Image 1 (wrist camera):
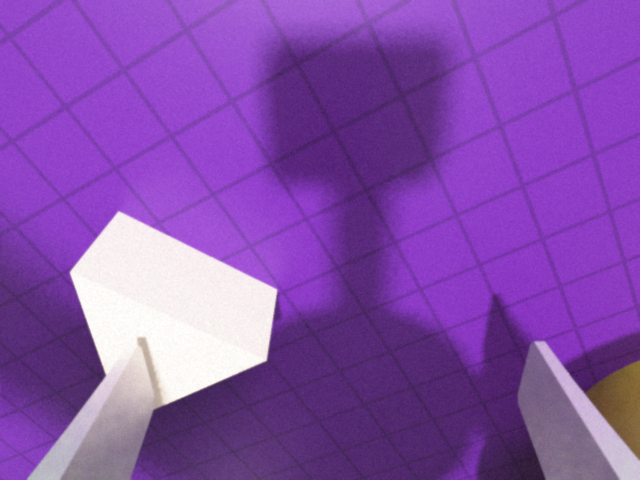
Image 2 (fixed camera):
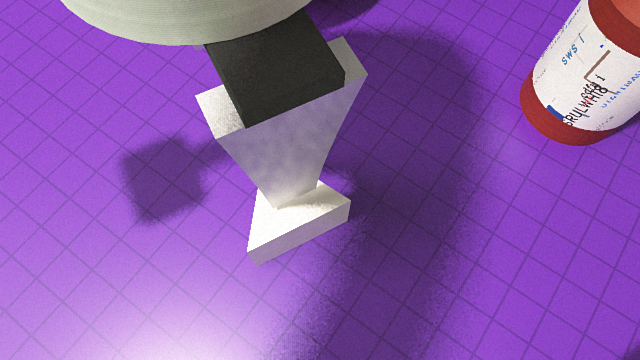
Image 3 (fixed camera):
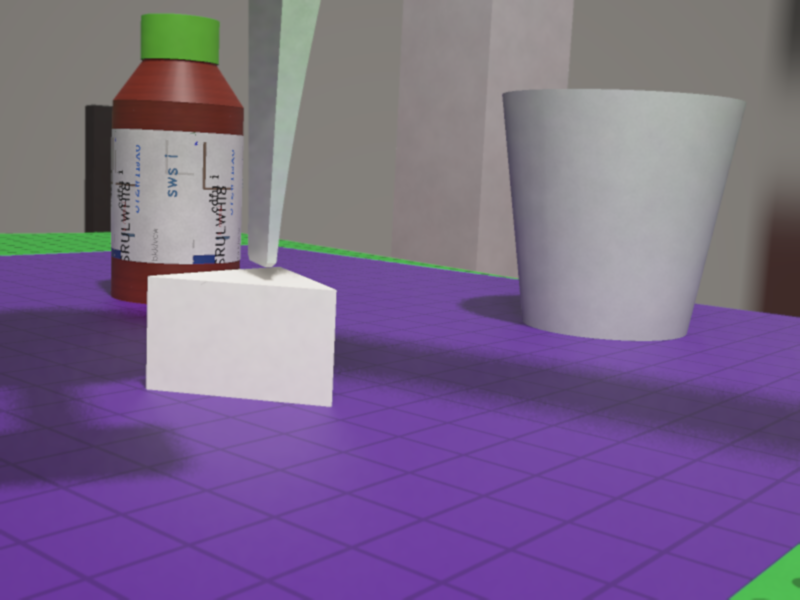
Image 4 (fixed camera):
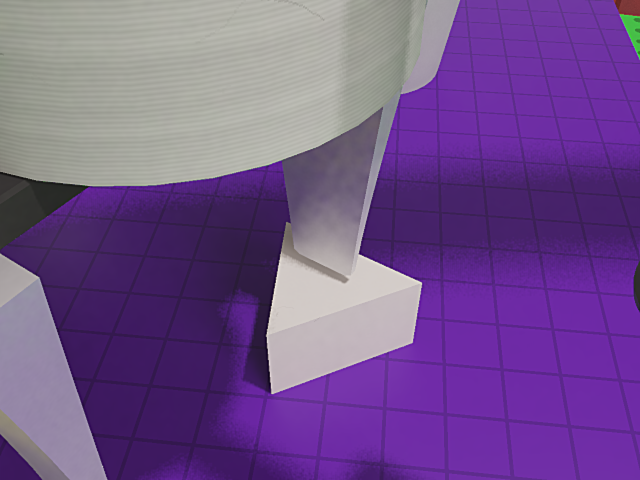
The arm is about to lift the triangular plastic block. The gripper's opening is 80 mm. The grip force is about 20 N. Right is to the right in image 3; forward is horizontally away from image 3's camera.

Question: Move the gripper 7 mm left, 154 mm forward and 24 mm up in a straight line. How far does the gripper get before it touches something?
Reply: All the way
